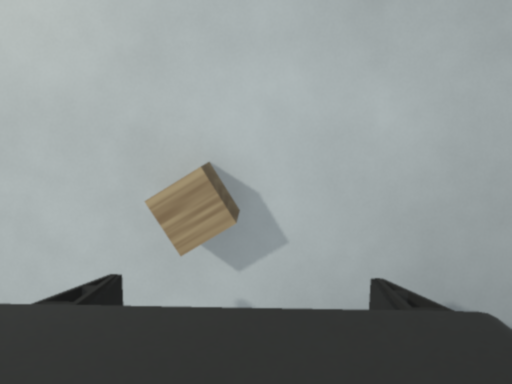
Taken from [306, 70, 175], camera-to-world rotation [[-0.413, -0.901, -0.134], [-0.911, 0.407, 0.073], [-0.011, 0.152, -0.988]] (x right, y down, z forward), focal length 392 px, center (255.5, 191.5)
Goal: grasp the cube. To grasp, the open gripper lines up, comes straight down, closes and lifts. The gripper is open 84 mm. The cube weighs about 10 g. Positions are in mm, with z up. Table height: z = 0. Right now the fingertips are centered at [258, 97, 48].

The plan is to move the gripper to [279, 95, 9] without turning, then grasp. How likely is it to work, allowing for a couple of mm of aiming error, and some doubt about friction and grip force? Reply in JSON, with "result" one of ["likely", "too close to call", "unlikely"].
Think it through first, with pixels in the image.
Open fingertips: [135, 210] and [330, 213]
Their height above the table: 9 mm
Way in: clear.
The fingers overlap it by 17 mm from their tips.
Width at the pads: 29 mm
Once gripped, the pads press on it about 10° from head-on.
Weight: about 10 g
Center of mass: [195, 206], 4 mm horizontally from the middle of where it's gripped
The pads can hold that.
Answer: {"result": "likely"}
